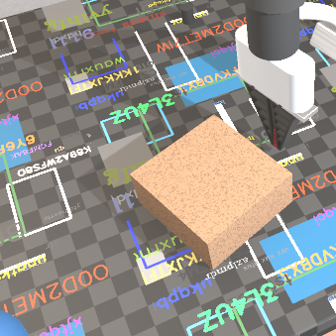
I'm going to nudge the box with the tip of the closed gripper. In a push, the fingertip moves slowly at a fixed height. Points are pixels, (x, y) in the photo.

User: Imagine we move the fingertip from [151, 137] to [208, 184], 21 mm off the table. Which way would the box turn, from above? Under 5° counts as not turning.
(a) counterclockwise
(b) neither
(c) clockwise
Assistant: b
